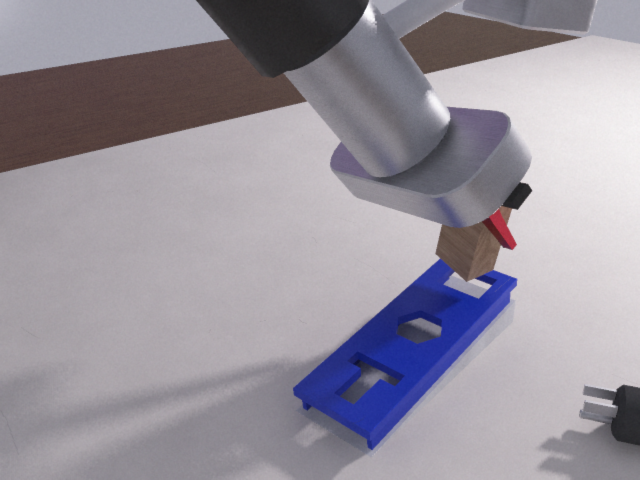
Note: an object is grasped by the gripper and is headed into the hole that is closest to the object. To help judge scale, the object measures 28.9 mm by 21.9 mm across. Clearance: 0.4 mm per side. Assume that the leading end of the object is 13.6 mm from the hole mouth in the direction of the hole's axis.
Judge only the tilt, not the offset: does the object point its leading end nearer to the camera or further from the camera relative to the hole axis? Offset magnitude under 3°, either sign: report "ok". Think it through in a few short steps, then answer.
If it were straight, the object would be seen about 55° from end-on
It's seen about 50° from end-on
Its tail end leans 55 - 50 = 5° nearer to the camera, so its leading end points further from the camera
Answer: further

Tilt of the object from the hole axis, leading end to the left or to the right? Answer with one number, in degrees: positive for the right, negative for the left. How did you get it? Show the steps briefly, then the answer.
Leading end at [463, 262]
20 mm back along its center line: [470, 237]
If it were straight, that would be at [465, 235]
The difference has a component of 5.6 px to the right
At about 1.72 px/mm, that's 5.6 / 1.72 = 3.3 mm
Its tail end leans asin(3.3 / 20) = 9° that way, so its leading end points to the left
Answer: -9

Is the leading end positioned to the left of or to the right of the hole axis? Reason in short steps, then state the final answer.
Leading end at [463, 262], hole at [466, 280]
Gap along the axis ≈ 13.6 mm
Pushed straight in, it lands at [463, 280]
Its miss has a component of 3.7 px to the left
Scale that way ≈ 1.64 px/mm
Offset = 3.7 / 1.64 = 2.3 mm
Answer: left

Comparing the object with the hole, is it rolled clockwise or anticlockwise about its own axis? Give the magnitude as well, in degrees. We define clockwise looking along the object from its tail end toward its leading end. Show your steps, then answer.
Across its leading end, its midline runs from [448, 248] to [480, 276]
Matched to the hole, that would run from [444, 251] to [484, 273]
So it's rolled about 17° clockwise
Answer: clockwise, 17°
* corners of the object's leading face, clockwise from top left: [435, 254], [461, 243], [493, 270], [466, 282]
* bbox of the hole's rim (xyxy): [436, 264, 497, 298]
